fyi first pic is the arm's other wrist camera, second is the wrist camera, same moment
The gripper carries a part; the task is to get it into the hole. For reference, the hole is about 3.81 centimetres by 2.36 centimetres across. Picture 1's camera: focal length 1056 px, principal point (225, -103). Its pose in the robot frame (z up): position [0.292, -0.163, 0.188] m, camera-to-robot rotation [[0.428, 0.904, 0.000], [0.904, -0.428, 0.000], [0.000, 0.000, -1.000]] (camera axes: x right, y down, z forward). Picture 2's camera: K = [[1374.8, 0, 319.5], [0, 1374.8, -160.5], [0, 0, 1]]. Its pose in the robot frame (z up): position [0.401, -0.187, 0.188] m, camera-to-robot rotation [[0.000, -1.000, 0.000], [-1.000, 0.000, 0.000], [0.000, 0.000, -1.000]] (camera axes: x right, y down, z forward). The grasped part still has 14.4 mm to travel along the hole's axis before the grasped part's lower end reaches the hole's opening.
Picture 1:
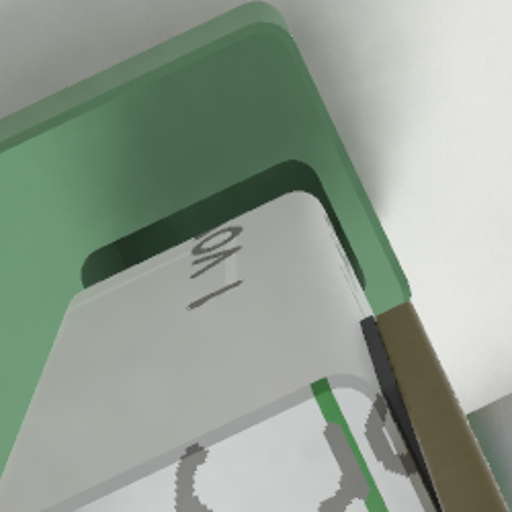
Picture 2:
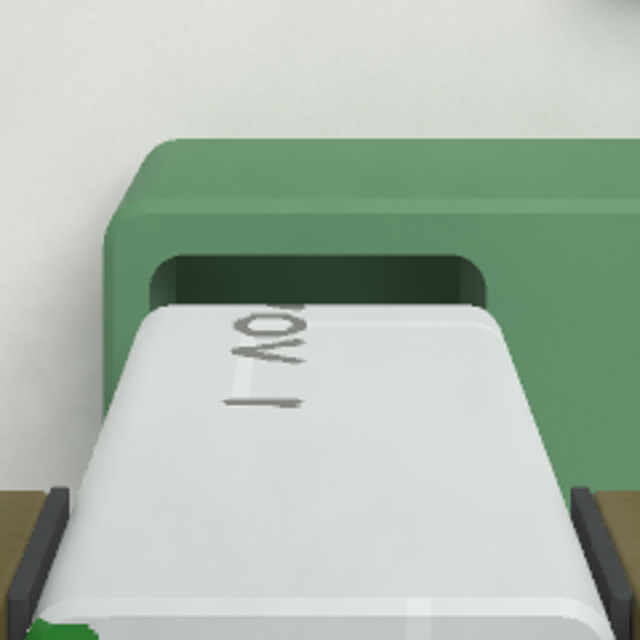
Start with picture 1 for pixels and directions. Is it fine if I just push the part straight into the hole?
Yes. It's lined up and straight, so push it straight in.
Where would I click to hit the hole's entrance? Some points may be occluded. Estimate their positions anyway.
(223, 278)
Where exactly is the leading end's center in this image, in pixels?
(221, 317)
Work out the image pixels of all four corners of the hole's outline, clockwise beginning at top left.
(71, 261), (305, 150), (374, 295), (140, 406)
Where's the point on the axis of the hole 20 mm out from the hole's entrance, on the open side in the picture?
(222, 335)
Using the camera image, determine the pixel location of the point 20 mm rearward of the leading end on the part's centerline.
(220, 386)
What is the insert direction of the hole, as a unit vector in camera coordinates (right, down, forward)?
[0.00, 0.00, 1.00]
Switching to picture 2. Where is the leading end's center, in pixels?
(319, 413)
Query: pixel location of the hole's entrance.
(317, 359)
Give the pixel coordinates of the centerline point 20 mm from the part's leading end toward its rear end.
(319, 509)
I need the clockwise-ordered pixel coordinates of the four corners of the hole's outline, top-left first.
(148, 254), (486, 254), (486, 463), (148, 463)
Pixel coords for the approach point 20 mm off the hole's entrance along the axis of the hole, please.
(317, 435)
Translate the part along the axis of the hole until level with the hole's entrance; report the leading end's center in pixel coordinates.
(319, 360)
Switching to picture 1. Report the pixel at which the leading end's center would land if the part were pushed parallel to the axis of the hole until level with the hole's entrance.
(221, 278)
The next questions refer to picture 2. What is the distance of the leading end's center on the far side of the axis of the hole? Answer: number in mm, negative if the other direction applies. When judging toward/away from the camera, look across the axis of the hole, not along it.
0
